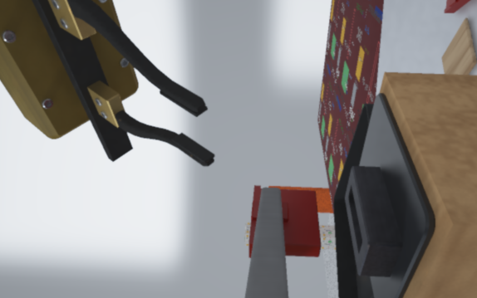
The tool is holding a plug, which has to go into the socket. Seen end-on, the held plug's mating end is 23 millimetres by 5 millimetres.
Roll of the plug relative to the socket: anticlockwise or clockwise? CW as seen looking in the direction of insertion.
Anticlockwise
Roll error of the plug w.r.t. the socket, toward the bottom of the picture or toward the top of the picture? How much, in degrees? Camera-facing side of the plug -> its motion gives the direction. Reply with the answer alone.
Up, 2 degrees
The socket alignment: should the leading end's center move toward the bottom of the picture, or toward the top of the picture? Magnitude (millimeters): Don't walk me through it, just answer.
Up, 1.7 mm
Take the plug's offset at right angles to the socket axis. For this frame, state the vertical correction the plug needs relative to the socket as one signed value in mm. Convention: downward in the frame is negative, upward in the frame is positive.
+1.7 mm
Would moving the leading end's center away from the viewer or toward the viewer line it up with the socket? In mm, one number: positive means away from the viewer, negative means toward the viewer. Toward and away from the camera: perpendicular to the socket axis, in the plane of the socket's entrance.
1.6
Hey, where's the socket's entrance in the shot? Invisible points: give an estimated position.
(354, 217)
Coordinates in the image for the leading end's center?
(317, 221)
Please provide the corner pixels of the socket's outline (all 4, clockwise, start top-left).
(351, 184), (362, 241), (358, 254), (348, 197)
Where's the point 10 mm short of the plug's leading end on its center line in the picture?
(282, 220)
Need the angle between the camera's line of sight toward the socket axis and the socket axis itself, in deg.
77 degrees
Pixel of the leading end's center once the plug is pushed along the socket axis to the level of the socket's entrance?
(355, 223)
